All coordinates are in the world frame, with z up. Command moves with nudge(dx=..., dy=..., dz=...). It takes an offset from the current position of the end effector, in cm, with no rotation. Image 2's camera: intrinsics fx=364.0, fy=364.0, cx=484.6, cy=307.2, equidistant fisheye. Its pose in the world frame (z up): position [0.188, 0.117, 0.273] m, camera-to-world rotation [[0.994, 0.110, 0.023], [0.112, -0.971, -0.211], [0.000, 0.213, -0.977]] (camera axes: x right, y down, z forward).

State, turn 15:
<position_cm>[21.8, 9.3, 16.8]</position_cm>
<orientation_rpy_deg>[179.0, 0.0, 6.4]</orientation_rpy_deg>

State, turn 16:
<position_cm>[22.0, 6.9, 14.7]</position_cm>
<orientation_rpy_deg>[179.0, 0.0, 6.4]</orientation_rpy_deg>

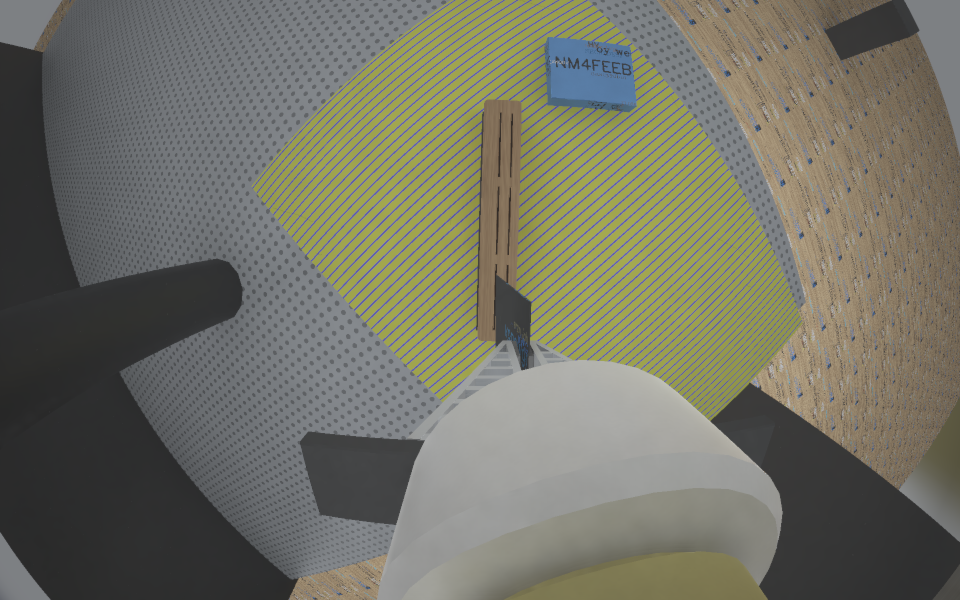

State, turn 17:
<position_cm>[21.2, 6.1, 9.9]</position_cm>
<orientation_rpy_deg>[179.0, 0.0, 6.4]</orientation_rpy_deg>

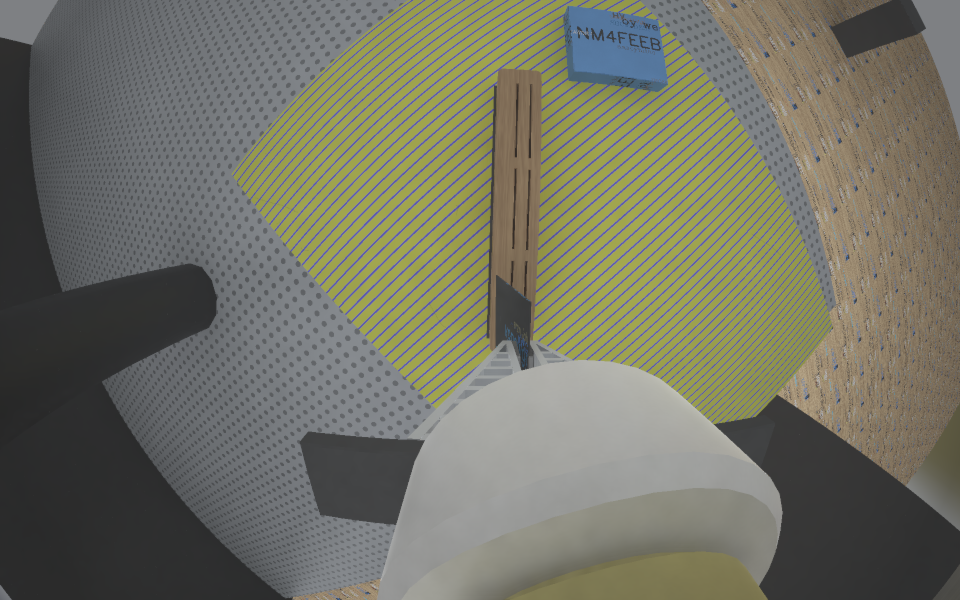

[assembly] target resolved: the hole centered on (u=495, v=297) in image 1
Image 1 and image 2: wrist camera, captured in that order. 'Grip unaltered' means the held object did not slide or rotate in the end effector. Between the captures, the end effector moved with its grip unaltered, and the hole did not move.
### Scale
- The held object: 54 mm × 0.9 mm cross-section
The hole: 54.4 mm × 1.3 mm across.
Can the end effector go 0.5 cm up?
nudge(dx=0.0, dy=0.0, dz=0.5)
